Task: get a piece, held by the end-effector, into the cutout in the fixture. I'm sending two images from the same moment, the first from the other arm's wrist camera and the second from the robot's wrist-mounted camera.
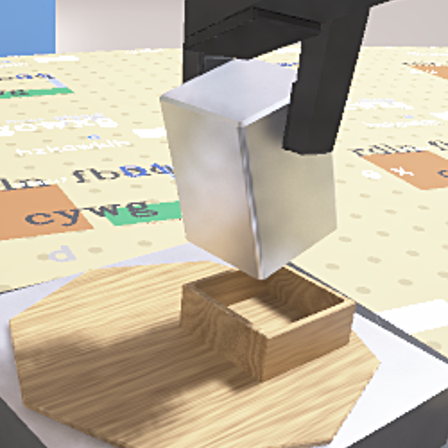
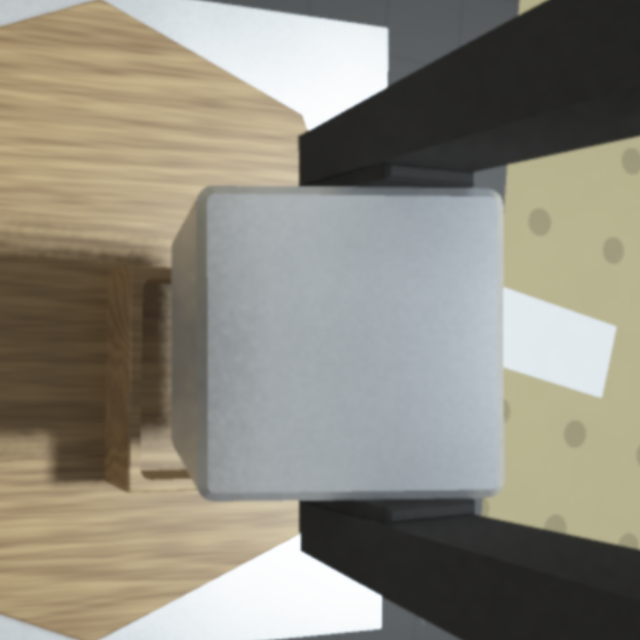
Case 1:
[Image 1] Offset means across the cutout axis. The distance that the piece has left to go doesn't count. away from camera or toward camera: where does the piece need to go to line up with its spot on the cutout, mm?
toward camera, 5 mm
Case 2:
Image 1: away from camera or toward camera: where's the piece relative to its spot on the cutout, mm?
away from camera, 5 mm
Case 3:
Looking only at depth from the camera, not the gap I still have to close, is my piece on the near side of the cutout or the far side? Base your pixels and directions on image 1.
It's on the far side.
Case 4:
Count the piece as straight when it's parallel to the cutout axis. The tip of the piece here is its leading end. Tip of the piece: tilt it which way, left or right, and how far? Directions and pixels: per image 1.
11° to the left
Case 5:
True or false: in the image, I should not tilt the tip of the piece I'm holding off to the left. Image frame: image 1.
False
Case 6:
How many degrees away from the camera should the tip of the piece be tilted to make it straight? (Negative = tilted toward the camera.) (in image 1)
-12°
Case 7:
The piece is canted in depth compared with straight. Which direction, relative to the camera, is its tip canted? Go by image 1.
Away from the camera
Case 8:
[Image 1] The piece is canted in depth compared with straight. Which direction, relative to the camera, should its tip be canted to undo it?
Toward the camera
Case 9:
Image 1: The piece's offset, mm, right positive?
-5 mm
